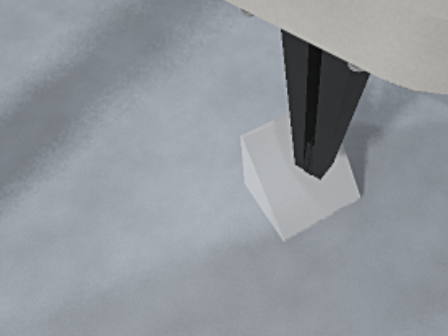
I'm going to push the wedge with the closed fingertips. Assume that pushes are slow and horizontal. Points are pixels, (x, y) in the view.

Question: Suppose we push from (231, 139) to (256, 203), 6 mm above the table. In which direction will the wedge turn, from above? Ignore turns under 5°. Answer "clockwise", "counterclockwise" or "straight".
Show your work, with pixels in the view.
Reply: In the view, it goes mostly down.
The center of mass is at (297, 168). Projected to the push's height, it's at (296, 177).
The push's line passes left of the center of mass.
Pushing down, left of the center of mass, turns it counterclockwise.
Answer: counterclockwise
